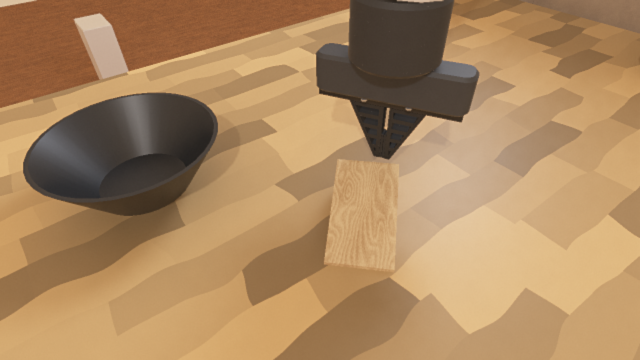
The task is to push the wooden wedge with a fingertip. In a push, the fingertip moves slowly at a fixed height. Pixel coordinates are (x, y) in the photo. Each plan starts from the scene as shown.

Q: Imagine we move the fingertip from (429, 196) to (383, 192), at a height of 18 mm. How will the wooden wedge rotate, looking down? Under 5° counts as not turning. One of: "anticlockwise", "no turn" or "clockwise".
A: anticlockwise

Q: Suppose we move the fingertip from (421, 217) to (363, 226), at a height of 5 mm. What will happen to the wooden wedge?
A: It slides, and turns clockwise by about 25° (seen from above).

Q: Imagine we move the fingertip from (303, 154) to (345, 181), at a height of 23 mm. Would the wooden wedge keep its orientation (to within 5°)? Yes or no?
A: No
